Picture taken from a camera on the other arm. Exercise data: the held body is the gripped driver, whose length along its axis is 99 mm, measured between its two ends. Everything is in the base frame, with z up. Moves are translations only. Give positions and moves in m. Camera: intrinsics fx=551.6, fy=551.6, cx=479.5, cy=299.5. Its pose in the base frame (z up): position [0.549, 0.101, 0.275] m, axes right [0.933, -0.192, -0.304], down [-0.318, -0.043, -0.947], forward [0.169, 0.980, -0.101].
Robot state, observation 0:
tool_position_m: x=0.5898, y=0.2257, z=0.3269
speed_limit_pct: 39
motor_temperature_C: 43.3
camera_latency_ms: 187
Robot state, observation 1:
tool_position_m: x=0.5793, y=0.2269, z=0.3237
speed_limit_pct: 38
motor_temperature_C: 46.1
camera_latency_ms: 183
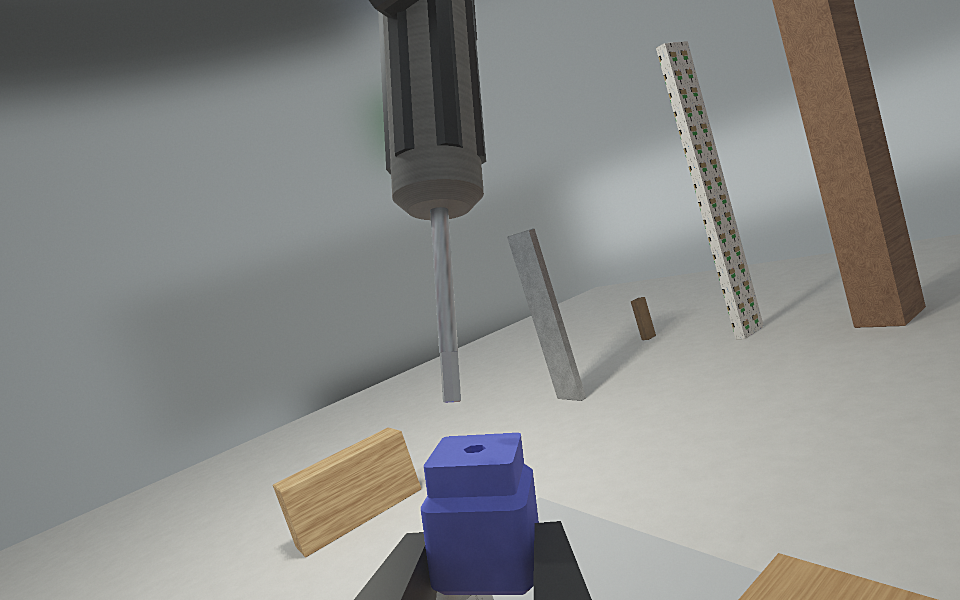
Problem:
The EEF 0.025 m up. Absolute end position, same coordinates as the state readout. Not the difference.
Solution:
x=0.5793, y=0.2269, z=0.3487
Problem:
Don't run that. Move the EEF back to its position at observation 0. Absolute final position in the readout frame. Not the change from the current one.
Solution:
x=0.5898, y=0.2257, z=0.3269
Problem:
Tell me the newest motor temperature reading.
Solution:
46.1 C
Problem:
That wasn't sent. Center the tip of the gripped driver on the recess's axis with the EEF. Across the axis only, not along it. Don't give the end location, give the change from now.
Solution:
x=0.0021, y=-0.0084, z=-0.0006
